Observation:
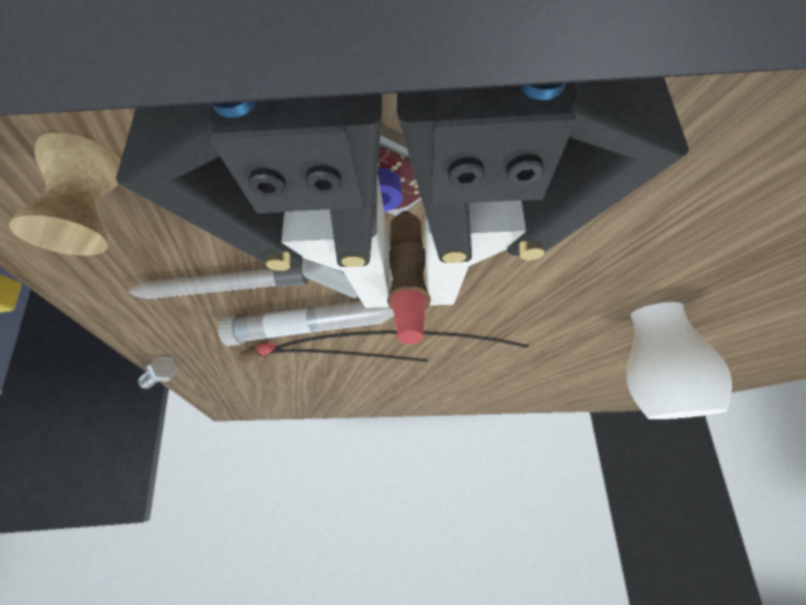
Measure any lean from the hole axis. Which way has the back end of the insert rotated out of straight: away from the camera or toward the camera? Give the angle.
Toward the camera, 16°
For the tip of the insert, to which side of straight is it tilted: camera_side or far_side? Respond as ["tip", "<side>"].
["tip", "far_side"]
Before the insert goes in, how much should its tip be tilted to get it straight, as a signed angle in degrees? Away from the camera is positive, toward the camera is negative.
-16°
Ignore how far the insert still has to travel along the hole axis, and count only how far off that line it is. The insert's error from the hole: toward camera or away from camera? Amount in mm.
Toward camera, 3 mm.
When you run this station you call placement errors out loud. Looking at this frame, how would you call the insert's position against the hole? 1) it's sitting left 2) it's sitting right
2
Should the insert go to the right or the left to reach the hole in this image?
The left
